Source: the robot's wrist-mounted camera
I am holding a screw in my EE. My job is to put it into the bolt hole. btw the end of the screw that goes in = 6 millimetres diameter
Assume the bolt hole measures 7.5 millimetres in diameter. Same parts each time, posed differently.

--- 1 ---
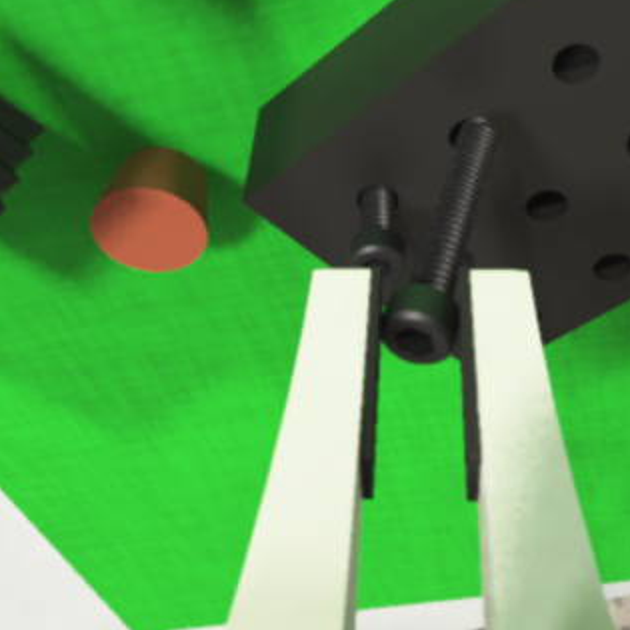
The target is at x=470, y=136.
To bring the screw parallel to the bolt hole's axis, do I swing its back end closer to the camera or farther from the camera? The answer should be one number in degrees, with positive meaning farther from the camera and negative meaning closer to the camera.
3.0

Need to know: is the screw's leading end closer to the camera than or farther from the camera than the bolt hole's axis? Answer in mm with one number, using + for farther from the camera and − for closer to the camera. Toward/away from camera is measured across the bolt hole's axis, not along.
-6.9
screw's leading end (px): x=480, y=132
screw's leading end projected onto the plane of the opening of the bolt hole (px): x=476, y=101
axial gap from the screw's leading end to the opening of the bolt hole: 8.2 mm

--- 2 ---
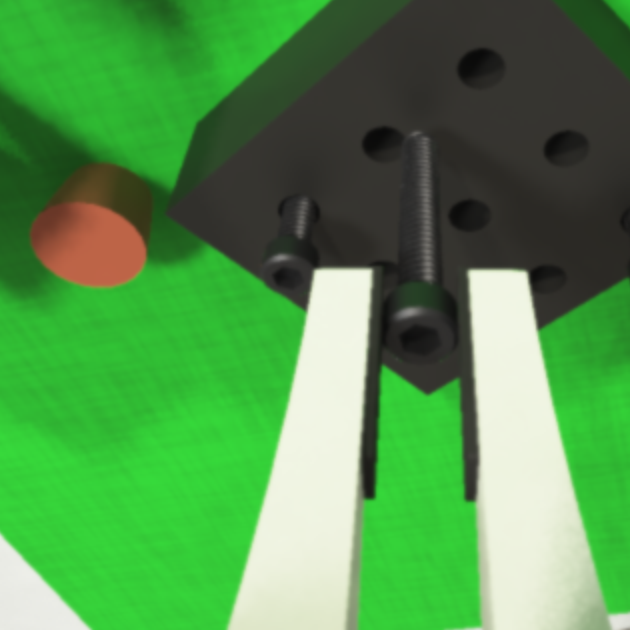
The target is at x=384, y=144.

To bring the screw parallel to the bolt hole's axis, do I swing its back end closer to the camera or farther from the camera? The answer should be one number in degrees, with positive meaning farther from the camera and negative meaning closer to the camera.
4.1

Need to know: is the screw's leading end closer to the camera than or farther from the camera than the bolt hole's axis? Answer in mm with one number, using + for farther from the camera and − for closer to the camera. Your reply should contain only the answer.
-4.0
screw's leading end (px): x=420, y=146
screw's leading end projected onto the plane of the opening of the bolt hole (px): x=420, y=126
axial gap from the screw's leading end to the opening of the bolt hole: 5.5 mm

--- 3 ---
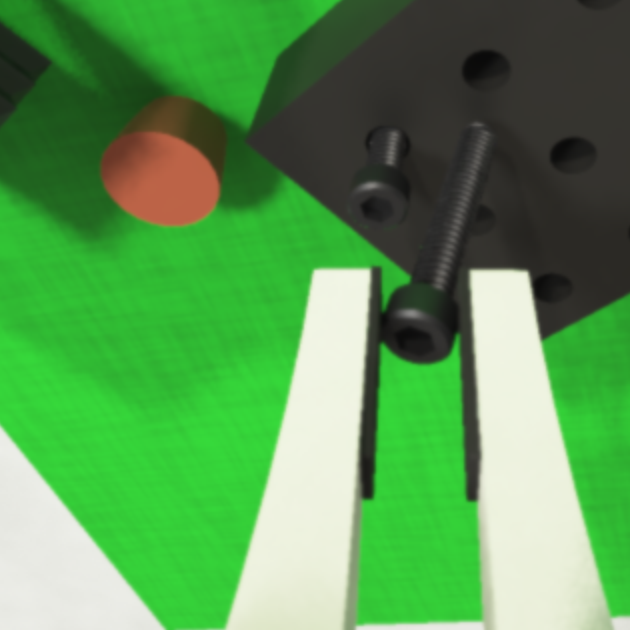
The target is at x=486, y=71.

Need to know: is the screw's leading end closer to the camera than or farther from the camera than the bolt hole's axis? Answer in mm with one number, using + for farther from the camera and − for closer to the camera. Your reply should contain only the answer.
9.6
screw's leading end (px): x=479, y=137
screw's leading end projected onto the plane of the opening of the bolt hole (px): x=479, y=122
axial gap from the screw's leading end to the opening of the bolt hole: 4.0 mm

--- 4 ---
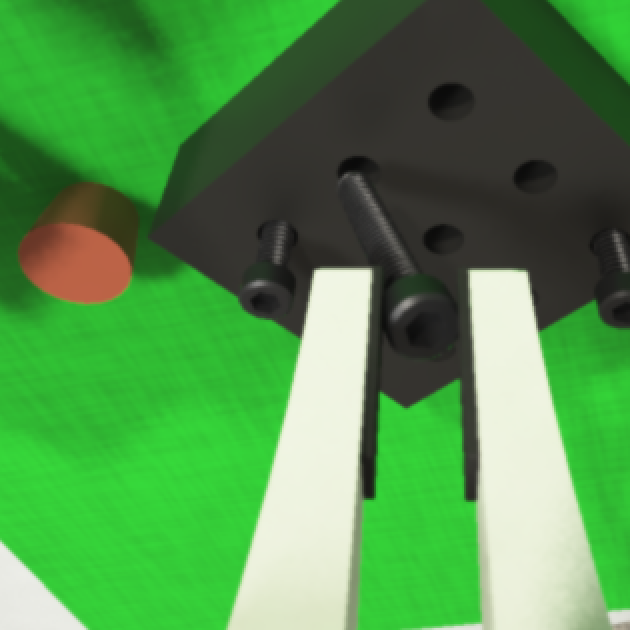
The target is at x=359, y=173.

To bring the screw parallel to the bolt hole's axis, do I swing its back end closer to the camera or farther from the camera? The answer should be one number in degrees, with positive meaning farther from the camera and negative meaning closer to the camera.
17.5

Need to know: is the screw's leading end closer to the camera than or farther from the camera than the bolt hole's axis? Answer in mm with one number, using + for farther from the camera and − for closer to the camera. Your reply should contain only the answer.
-4.0
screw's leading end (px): x=354, y=187
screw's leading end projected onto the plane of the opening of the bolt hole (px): x=357, y=154
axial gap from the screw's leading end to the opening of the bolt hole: 8.7 mm

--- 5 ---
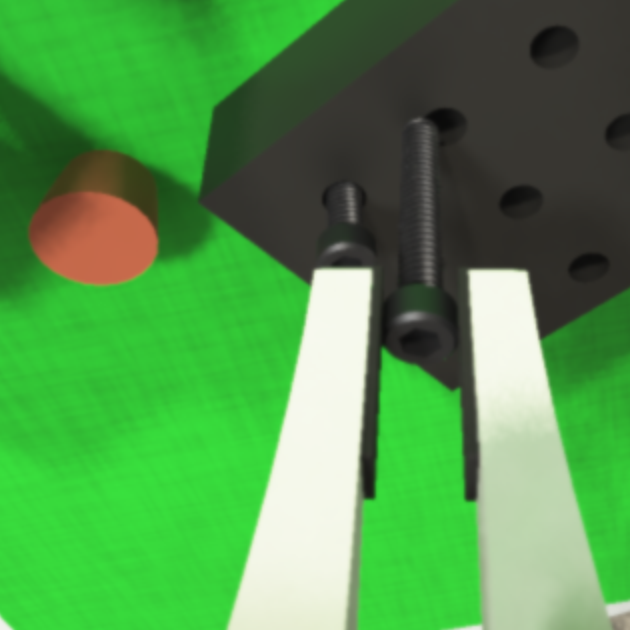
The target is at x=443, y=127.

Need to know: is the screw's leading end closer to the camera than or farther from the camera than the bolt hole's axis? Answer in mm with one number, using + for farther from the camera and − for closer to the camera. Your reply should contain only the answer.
-0.7
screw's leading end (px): x=420, y=132
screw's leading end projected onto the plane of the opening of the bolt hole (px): x=419, y=127
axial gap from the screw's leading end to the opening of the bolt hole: 1.4 mm

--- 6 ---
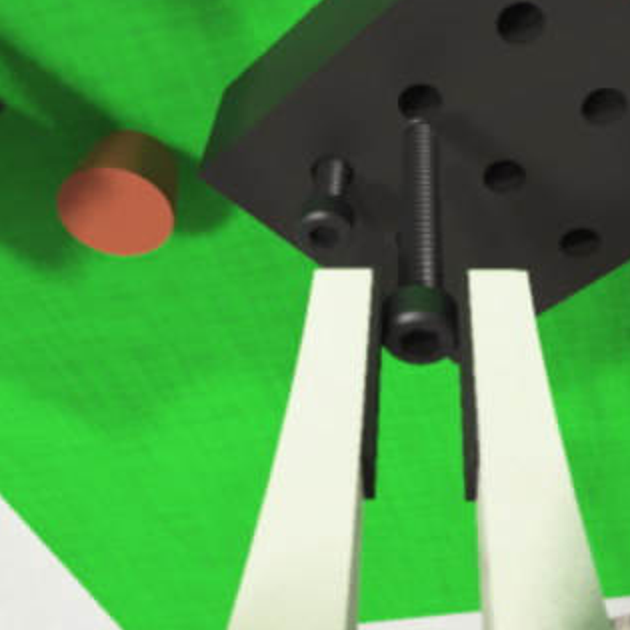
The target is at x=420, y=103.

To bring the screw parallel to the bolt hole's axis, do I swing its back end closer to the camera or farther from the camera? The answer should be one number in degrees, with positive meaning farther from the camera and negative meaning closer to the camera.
0.0

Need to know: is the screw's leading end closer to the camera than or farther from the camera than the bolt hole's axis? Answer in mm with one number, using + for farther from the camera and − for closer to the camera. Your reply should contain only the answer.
0.0
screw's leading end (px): x=420, y=132
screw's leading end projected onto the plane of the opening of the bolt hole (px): x=420, y=103
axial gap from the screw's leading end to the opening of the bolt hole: 8.4 mm
